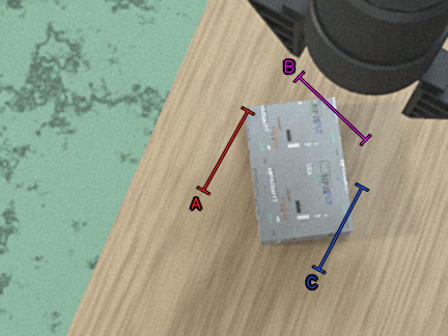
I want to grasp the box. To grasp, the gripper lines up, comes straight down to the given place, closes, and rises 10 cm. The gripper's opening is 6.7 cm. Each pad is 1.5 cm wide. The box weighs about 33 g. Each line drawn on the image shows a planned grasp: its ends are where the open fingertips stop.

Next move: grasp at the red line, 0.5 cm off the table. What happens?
A finger hits the box on the way in.
